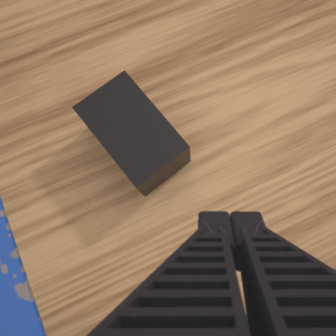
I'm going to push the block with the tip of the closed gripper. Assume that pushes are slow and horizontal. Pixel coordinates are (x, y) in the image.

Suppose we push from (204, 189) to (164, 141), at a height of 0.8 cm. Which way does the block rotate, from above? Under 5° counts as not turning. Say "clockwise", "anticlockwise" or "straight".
anticlockwise
